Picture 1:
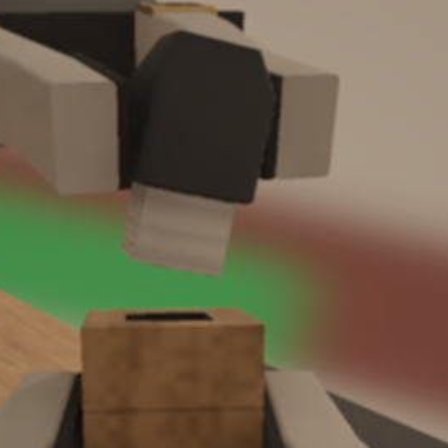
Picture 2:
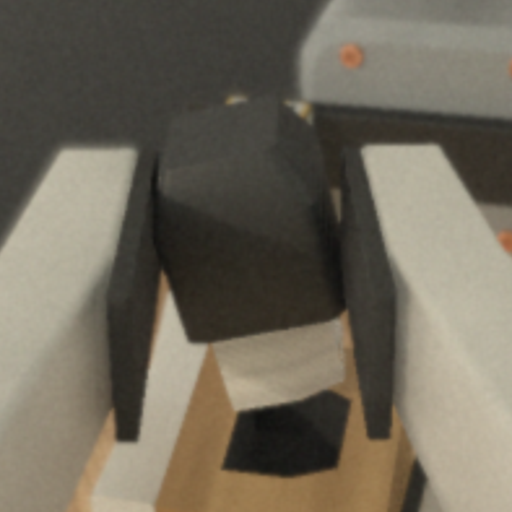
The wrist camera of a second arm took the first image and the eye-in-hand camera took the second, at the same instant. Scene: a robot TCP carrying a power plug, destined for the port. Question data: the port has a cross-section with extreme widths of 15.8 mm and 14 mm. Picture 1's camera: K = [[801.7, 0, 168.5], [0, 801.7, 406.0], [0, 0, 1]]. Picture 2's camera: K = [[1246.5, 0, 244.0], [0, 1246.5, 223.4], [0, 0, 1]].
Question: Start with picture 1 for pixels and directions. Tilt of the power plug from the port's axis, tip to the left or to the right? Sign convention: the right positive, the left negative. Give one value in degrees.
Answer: -12

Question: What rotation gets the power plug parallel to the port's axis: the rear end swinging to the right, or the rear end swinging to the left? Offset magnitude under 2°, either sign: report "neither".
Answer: Left

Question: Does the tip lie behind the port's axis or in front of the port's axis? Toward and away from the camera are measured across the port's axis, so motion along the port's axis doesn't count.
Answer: In front

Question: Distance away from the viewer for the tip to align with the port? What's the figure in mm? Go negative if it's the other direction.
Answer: 3

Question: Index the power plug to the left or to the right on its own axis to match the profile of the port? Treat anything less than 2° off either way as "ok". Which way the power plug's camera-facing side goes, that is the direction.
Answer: Left

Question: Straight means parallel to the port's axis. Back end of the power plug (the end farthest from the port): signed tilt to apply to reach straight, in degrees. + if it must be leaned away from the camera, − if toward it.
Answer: 6°

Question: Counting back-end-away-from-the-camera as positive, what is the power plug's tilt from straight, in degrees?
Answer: -6 degrees
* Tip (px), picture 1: x=167, y=261
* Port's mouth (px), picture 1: x=167, y=316
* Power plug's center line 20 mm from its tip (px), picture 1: x=192, y=131
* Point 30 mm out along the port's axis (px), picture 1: x=165, y=125
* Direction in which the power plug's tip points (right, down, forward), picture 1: [-0.19, 0.93, 0.30]
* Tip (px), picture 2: x=290, y=362
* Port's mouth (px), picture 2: x=289, y=426
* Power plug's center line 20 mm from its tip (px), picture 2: x=249, y=226
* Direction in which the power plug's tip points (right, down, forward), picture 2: [0.25, 0.83, 0.51]
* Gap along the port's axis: 9 mm
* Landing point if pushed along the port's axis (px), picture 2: x=294, y=411
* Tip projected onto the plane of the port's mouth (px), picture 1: x=167, y=318
